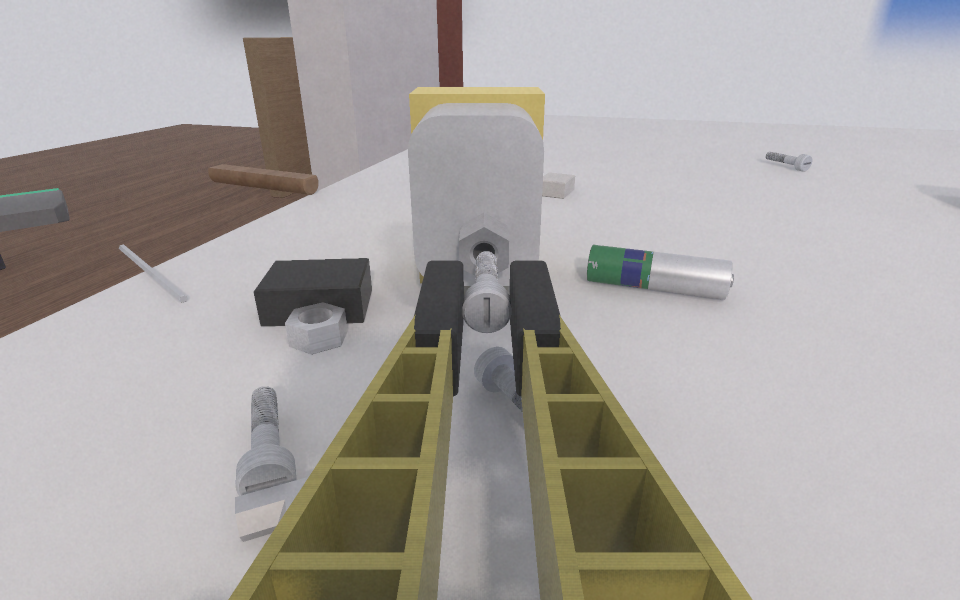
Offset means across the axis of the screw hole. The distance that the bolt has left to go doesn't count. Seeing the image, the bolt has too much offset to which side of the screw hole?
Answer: The right

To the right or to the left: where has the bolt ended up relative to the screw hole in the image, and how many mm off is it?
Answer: To the right, 0.7 mm

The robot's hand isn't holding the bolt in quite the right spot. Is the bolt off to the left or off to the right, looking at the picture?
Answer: It's off to the right.
